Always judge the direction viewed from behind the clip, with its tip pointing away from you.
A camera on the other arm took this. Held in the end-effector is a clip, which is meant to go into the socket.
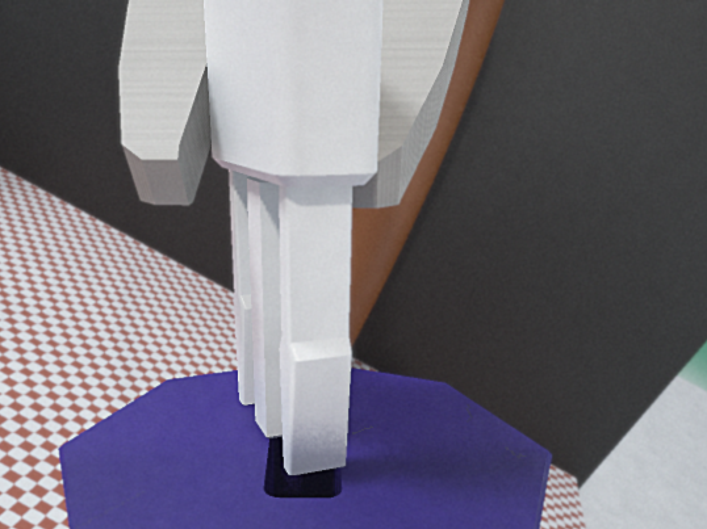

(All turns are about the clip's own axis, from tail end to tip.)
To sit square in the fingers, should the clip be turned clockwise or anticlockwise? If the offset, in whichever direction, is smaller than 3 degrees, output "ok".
Clockwise
